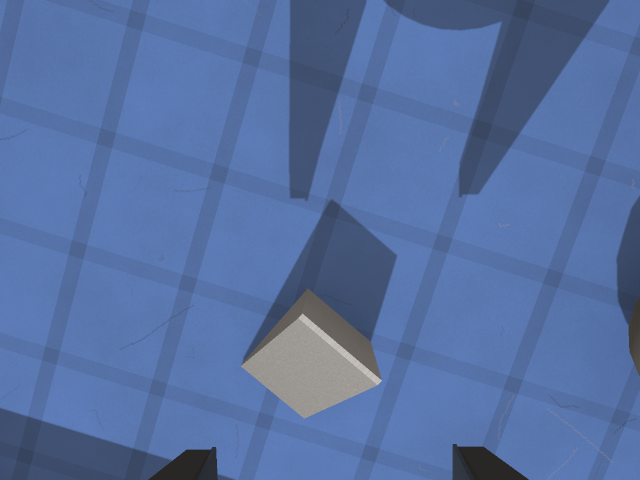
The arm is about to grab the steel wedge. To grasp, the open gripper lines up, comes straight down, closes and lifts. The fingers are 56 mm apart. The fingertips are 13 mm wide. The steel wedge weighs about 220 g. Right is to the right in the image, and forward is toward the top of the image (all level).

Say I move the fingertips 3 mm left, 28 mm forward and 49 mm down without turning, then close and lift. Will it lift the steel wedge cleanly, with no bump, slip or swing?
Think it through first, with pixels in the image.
Open fingertips: [243, 305] and [407, 302]
Their height above the table: 24 mm
Way in: clear.
The fingers overlap it by 13 mm from their tips.
They meet a corner or a slope.
That's too steep for friction to hold.
Answer: No.

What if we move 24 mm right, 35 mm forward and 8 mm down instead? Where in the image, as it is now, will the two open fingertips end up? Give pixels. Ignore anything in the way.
[318, 318] and [546, 314]

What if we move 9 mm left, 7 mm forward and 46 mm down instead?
[223, 369] and [387, 366]

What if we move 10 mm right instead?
[259, 472] and [495, 470]

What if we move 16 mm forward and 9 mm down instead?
[224, 392] and [444, 389]
